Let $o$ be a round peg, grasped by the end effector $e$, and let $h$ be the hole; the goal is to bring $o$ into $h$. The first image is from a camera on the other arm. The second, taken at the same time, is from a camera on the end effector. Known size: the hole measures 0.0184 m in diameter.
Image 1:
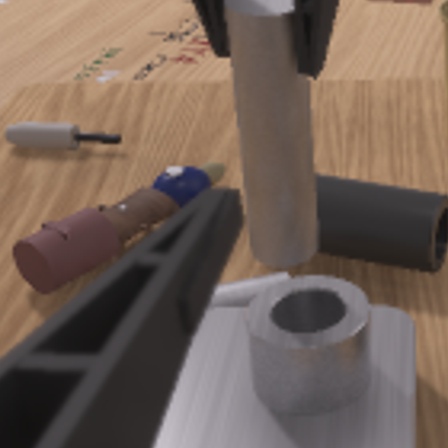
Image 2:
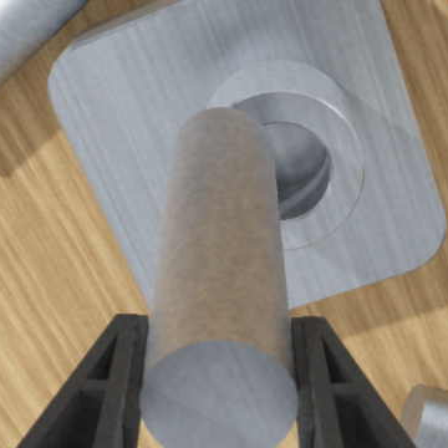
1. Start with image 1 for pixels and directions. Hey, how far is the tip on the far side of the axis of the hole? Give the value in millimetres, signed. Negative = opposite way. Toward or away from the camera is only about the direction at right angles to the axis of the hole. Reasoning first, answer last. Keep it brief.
Image 1: tip at [285, 246], hole at [308, 309]
Image 2: tip at [222, 155], hole at [278, 174]
Let g be the gap along the axis, d the offset away from image 1's camera, and s the offset to the right in image 1
s ≈ -4.6 mm
In image 1 it looks 16.2 mm out along the axis: 0.81 g + 0.58 d + 0.01 s = 16.2
In image 2 it looks -3.2 mm out along the axis: 0.34 g - 0.83 d - 0.43 s = -3.2
Solving: g = 12.1 mm, d = 11.2 mm
Answer: 11.2
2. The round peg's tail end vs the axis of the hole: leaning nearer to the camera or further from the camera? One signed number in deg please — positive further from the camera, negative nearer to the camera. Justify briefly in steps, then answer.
If it were straight, the round peg would be seen about 58° from end-on
It's seen about 53° from end-on
Its tail end leans 58 - 53 = 5° nearer to the camera, so its tip points further from the camera
Answer: -5
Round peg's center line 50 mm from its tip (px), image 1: [270, 67]
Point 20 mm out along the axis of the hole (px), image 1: [303, 241]
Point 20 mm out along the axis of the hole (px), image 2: [279, 217]
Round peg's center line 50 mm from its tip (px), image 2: [220, 321]
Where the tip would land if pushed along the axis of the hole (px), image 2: [225, 133]
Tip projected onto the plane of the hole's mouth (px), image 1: [288, 285]
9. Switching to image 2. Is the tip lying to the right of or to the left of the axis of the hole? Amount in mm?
Left, 9.9 mm
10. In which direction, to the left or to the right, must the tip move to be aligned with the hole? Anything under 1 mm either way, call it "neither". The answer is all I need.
Right
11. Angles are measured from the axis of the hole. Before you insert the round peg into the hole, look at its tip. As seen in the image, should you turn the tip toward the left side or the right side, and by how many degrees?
The right side, 2 degrees
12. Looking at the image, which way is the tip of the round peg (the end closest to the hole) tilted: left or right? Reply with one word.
left
